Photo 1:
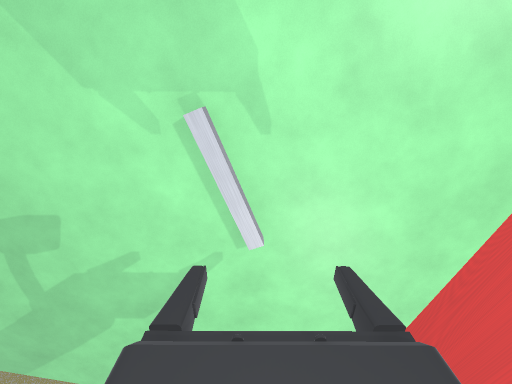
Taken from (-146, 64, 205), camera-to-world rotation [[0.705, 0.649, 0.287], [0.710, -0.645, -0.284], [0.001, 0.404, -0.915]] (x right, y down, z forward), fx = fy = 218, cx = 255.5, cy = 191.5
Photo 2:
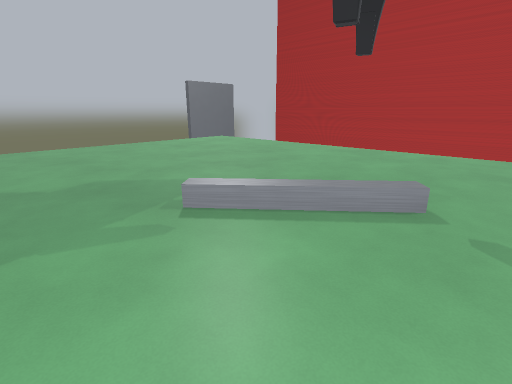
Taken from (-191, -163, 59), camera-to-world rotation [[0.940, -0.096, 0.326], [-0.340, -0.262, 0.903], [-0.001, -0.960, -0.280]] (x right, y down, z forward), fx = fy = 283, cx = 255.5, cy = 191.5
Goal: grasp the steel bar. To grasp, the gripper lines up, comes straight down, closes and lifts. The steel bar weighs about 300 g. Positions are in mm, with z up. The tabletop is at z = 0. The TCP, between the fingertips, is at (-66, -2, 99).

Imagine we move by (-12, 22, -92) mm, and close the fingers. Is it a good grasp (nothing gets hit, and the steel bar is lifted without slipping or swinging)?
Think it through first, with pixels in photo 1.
Open fingertips: (231, 183) and (314, 183)
Their height above the table: 7 mm
Way in: a finger hits the steel bar at (230, 191).
Answer: No.
